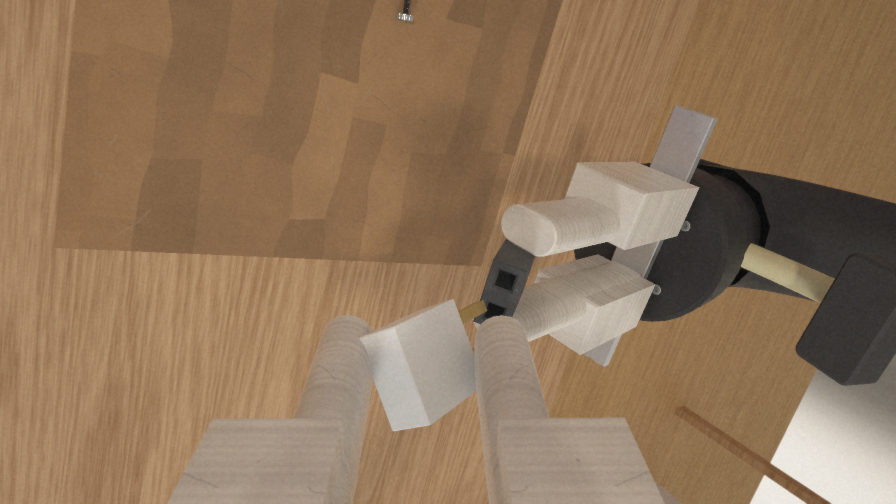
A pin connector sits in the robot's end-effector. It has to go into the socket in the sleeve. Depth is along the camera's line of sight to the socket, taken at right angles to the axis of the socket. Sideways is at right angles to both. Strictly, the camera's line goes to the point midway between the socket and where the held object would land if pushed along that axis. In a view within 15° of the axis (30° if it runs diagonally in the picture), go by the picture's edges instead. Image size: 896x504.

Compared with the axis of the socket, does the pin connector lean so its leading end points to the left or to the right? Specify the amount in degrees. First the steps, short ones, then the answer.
Leading end at [487, 324]
30 mm back along its center line: [431, 357]
If it were straight, that would be at [463, 373]
The difference has a component of 36.0 px to the left
At about 3.78 px/mm, that's 36.0 / 3.78 = 9.5 mm
Its back end leans asin(9.5 / 30) = 18° that way, so its leading end points to the right
Answer: 18° right

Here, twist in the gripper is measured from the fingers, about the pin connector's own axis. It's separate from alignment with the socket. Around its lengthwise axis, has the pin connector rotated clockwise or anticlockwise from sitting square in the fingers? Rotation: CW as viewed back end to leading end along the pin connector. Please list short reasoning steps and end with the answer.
Across its leading end, its midline runs from [478, 301] to [496, 348]
Square in the fingers, that would run from [488, 301] to [486, 348]
So it's rolled about 26° anticlockwise
Answer: anticlockwise

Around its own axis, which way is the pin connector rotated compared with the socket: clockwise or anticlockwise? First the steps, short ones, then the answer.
Across its leading end, its midline runs from [478, 301] to [496, 348]
Matched to the socket, that would run from [494, 303] to [480, 345]
So it's rolled about 43° anticlockwise
Answer: anticlockwise

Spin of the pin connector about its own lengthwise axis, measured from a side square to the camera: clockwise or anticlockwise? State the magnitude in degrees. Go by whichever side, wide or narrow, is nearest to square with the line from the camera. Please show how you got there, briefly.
Across its leading end, its midline runs from [478, 301] to [496, 348]
Square to the camera, that would run from [474, 303] to [500, 347]
So it's rolled about 12° clockwise
Answer: 12° clockwise

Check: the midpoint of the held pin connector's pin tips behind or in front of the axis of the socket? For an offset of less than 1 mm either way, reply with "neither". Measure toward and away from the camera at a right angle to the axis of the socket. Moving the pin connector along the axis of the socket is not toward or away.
behind

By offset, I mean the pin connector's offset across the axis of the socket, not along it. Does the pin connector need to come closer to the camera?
Yes.

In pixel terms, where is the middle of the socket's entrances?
[499, 297]

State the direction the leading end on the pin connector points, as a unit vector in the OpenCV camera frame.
[0.56, -0.19, 0.81]

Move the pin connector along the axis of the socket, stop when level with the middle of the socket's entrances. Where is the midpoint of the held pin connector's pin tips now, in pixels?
[493, 312]
